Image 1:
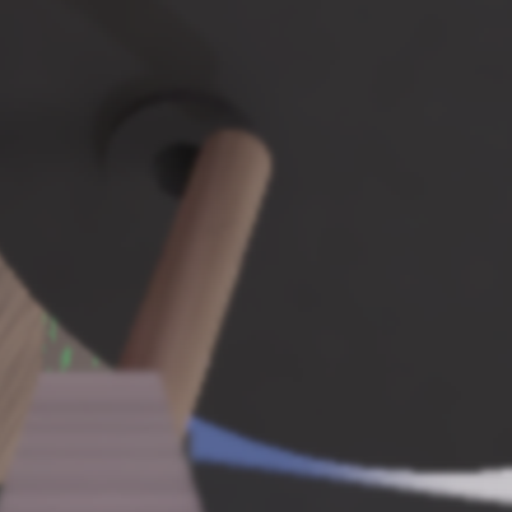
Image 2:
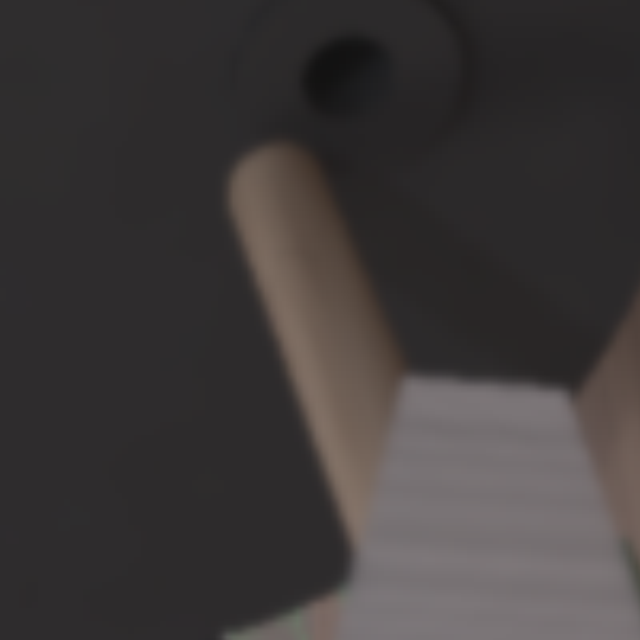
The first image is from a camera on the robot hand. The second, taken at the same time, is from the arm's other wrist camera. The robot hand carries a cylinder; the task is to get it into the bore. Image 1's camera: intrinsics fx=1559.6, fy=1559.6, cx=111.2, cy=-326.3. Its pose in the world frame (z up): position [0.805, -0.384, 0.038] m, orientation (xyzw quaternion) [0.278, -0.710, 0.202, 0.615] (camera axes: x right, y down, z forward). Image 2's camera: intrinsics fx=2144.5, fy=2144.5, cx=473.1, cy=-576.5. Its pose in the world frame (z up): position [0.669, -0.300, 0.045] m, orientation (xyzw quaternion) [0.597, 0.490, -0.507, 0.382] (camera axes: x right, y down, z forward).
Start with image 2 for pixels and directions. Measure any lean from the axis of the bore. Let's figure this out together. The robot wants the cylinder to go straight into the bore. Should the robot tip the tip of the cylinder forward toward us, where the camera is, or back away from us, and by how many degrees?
Forward toward us, 2 degrees.
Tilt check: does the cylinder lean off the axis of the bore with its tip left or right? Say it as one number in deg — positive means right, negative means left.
-8
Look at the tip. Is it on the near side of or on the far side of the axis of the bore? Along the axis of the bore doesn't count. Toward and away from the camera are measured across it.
far side
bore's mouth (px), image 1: [186, 171]
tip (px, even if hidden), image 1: [237, 154]
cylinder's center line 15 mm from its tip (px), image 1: [189, 290]
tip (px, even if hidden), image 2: [273, 182]
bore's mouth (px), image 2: [349, 78]
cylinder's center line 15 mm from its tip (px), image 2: [336, 340]
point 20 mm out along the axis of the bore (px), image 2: [395, 300]
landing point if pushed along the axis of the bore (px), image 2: [268, 148]
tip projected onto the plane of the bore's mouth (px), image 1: [241, 129]
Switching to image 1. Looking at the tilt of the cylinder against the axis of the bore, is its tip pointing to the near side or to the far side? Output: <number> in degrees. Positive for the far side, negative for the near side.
-5
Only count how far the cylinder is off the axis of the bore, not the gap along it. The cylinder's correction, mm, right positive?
-3.9 mm
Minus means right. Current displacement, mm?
-3.9 mm
